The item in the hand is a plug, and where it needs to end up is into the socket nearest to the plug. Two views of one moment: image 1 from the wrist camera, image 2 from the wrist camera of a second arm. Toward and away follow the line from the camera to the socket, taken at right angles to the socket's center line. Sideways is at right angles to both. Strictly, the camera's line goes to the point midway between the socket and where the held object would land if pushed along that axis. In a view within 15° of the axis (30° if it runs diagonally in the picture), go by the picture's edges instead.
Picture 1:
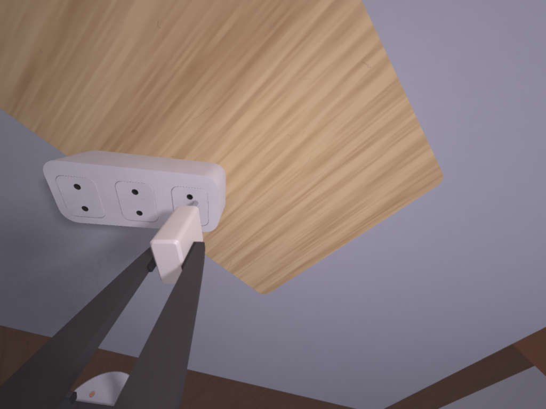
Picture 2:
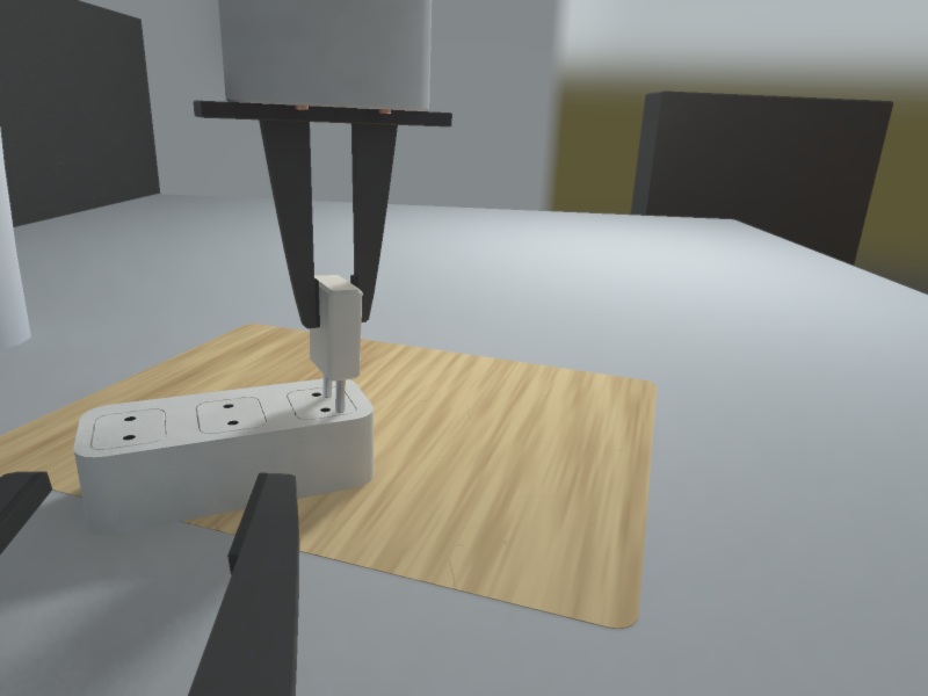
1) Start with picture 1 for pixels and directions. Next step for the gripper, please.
Twist the plug 5 deg clockwise, as seen from its rear end. Shift the plug 6.6 mm to the left and 1.2 mm toward the viewer. Then slide it straight in.
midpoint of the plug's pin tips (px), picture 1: (197, 212)
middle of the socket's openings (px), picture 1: (190, 207)
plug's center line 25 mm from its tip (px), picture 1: (187, 229)
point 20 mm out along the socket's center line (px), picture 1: (181, 220)
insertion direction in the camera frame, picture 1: [-0.04, -0.45, 0.89]
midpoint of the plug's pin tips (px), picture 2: (333, 403)
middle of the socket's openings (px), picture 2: (320, 402)
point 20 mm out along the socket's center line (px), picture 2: (319, 363)
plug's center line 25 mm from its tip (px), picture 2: (334, 354)
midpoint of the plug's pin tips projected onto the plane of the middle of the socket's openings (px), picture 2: (333, 404)
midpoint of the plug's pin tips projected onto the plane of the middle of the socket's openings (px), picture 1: (197, 212)
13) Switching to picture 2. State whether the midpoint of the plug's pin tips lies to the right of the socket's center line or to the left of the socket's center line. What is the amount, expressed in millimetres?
6.0 mm right
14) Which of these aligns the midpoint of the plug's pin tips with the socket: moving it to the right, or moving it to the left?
left
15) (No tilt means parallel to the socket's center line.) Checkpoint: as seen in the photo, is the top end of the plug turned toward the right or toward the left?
right
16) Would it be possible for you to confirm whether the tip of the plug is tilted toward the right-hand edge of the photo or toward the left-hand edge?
It is tilted toward the left-hand edge.
